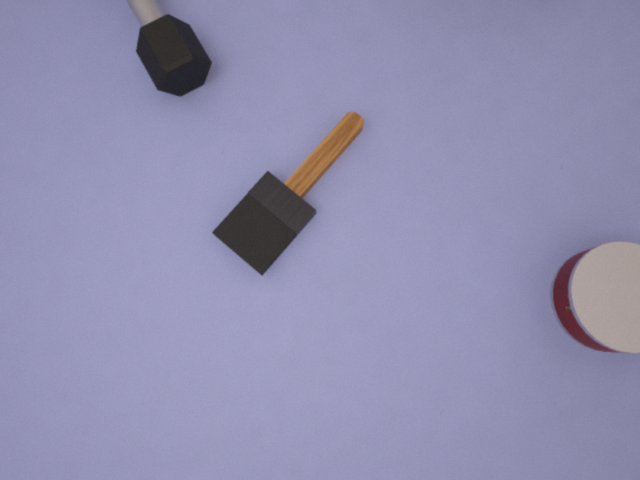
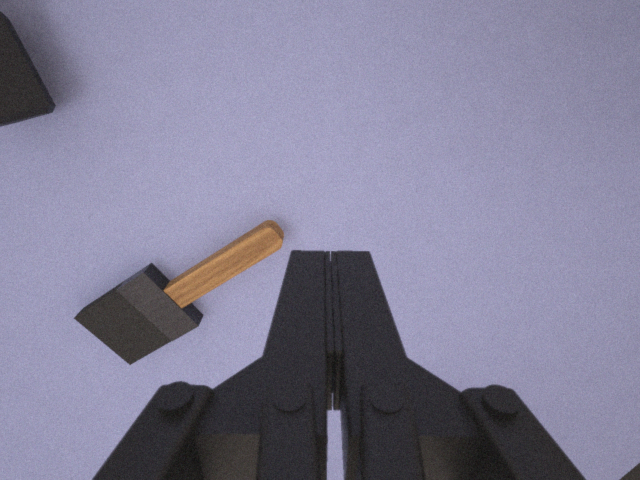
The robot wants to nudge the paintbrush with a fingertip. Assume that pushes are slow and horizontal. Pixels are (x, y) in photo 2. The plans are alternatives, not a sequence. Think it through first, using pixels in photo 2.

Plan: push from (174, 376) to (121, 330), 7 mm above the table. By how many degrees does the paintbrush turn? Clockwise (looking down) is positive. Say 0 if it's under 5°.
Center of mass: (168, 299)
Looking along the push, its line passes 49 mm left of the center of mass.
Pushing on the left turns it clockwise.
Answer: 20

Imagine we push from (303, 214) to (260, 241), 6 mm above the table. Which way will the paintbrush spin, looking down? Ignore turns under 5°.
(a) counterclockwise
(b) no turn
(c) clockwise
Center of mass: (168, 299)
Looking along the push, its line passes 1 mm right of the center of mass.
That leaves almost no lever to turn it.
Answer: b

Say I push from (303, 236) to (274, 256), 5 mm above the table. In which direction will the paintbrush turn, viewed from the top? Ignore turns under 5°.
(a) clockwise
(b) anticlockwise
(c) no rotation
Center of mass: (168, 299)
Looking along the push, its line passes 20 mm left of the center of mass.
The fingertip meets that side 70° from head-on, so it slides along it, and the force ends up near the center of mass.
Answer: c
